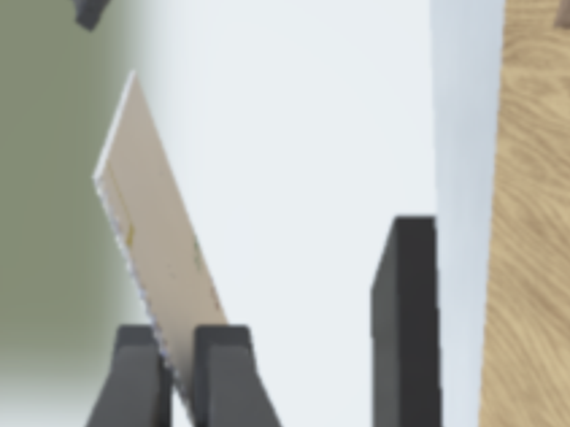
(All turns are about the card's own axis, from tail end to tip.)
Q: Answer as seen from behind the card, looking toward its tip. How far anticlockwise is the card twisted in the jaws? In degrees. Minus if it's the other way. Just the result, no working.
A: 20
